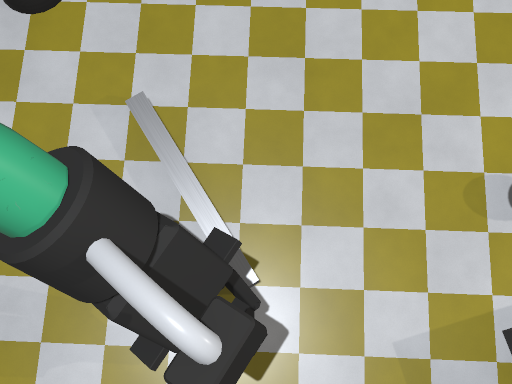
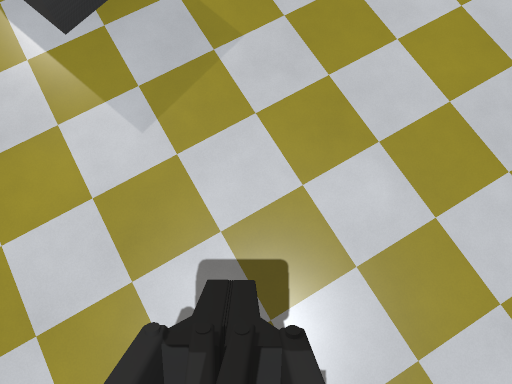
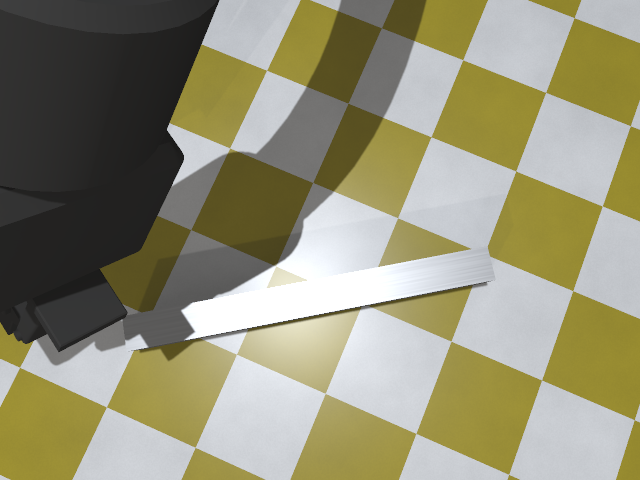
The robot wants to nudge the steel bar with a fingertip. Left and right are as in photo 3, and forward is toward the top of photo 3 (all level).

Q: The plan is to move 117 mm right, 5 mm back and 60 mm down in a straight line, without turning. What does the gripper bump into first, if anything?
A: The steel bar
